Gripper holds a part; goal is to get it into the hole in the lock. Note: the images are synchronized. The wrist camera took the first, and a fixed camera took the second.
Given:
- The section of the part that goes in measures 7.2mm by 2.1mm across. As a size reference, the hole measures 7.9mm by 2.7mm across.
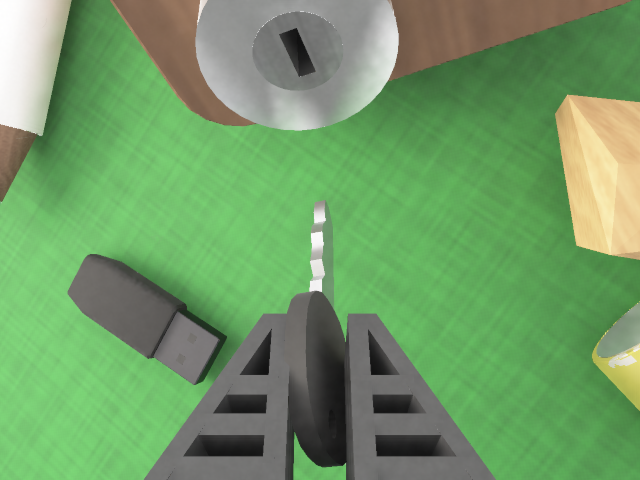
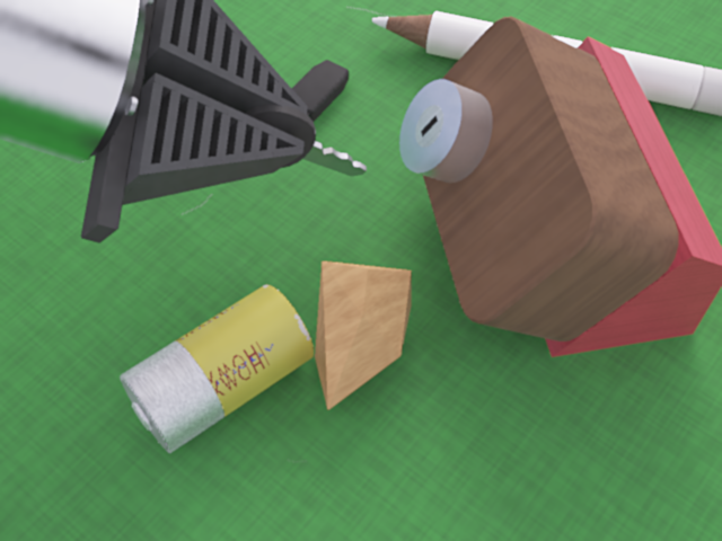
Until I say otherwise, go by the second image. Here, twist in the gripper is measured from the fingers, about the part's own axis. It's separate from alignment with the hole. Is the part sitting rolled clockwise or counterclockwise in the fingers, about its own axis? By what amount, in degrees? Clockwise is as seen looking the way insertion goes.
Counterclockwise, 18 degrees
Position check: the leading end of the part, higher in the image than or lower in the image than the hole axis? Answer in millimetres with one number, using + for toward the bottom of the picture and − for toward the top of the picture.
19.8
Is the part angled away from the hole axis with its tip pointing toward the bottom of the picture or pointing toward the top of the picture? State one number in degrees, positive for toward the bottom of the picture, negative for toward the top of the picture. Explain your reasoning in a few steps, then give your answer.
Tip at [364, 170]
20 mm back along its center line: [312, 151]
If it were straight, that would be at [313, 154]
The difference has a component of 2.4 px toward the top of the picture
At about 3.15 px/mm, that's 2.4 / 3.15 = 0.8 mm
Its back end leans asin(0.8 / 20) = 2° that way, so its tip points toward the bottom of the picture
Answer: 2
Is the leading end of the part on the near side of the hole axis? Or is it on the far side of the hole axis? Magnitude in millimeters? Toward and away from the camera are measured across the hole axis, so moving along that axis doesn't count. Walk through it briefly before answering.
The second image: tip at [364, 170], hole at [429, 126]
The first image: tip at [321, 204], hole at [298, 53]
Let g be the gap along the axis, d the offset away from the second image's camera, and s the offset downward in the second image
s ≈ 19.8 mm
In the second image it looks 15.1 mm out along the axis: 0.82 g + 0.57 d - 0.02 s = 15.1
In the first image it looks 2.8 mm across the axis (right is positive): -0.54 d + 0.84 s = 2.8
Solving: g = 1.1 mm, d = 25.6 mm
Answer: Far side, 25.6 mm
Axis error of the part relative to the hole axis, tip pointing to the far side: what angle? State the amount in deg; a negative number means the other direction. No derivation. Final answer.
-3
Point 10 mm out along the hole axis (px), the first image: [300, 97]
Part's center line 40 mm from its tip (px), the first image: [322, 413]
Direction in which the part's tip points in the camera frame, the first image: [0.00, -0.80, 0.60]
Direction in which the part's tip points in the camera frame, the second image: [0.82, 0.24, 0.52]
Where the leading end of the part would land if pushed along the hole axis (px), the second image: [366, 171]
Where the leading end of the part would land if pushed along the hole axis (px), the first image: [321, 201]
